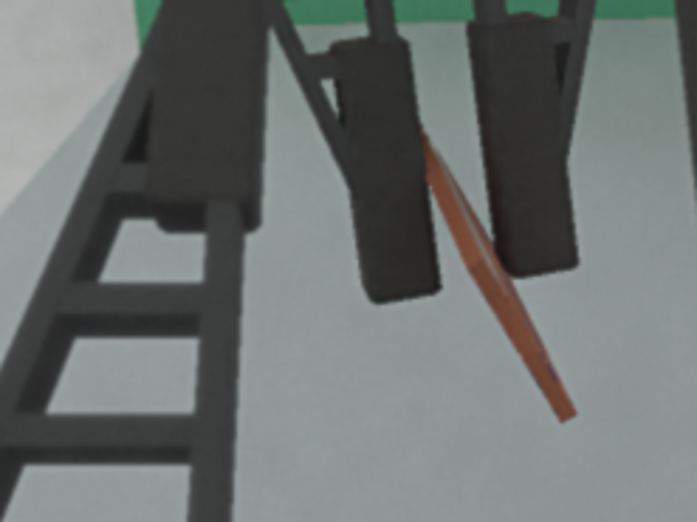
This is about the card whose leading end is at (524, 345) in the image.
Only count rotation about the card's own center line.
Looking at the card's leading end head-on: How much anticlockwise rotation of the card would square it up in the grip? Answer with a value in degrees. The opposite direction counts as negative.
-23.0
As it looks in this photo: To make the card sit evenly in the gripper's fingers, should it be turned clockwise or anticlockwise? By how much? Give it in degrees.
23.0 degrees clockwise
